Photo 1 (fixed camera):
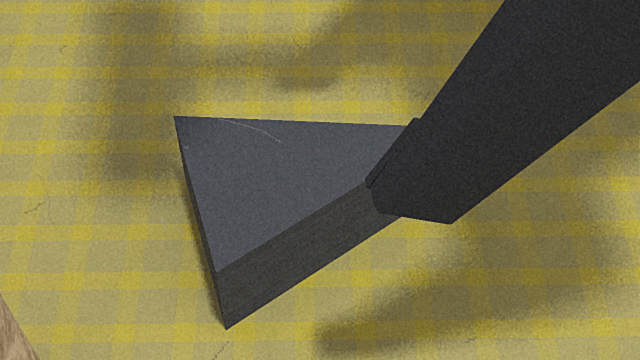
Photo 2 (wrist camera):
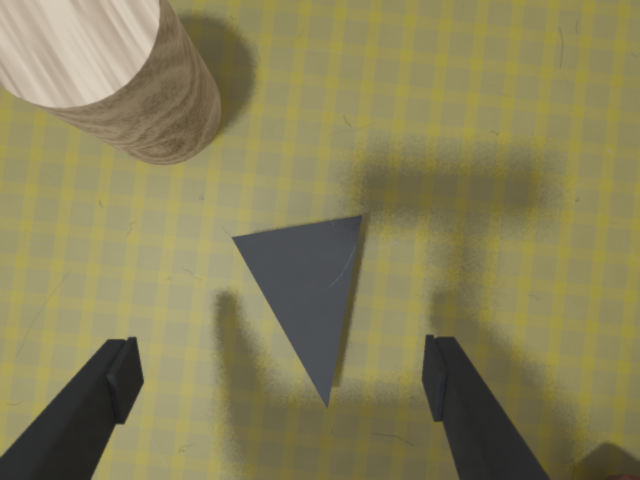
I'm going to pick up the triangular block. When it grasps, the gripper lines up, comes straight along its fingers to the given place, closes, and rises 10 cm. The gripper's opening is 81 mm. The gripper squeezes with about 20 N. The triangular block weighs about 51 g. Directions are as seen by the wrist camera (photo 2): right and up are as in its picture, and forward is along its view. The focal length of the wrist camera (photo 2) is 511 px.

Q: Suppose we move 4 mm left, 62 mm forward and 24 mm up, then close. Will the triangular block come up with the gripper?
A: Yes

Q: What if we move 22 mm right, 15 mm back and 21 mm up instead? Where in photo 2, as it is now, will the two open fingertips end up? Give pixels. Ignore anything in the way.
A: [204, 293] and [518, 291]

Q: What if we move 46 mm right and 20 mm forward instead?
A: [303, 344] and [550, 342]

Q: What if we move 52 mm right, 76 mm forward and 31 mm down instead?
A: [322, 388] and [508, 387]

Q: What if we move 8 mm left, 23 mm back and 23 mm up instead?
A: [75, 288] and [411, 285]

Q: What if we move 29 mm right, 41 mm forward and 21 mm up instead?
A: [259, 275] and [479, 274]

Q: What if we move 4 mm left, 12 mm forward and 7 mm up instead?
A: [142, 326] and [403, 324]

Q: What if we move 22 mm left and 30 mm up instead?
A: [65, 256] and [347, 254]
